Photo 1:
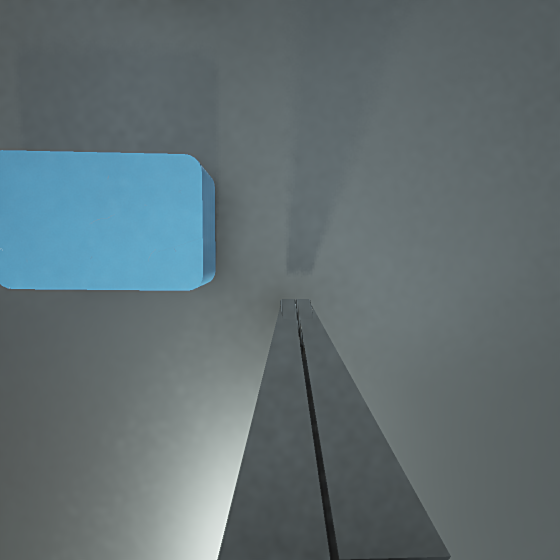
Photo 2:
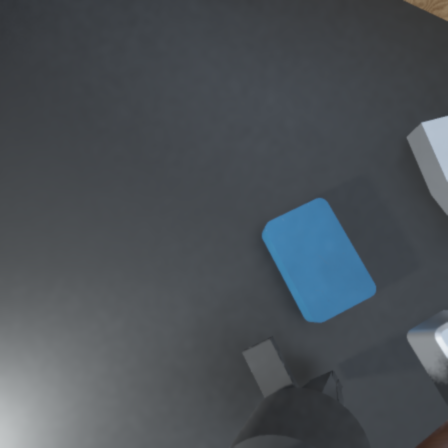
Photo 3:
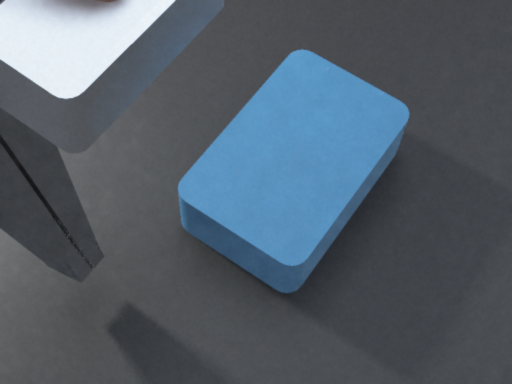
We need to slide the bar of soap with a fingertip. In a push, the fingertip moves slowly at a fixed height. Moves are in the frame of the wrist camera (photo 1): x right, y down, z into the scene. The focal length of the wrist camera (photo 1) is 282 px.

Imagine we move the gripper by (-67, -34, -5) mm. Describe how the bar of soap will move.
It slides along with almost no turn.

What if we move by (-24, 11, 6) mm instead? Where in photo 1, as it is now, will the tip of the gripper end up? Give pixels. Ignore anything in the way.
(246, 337)
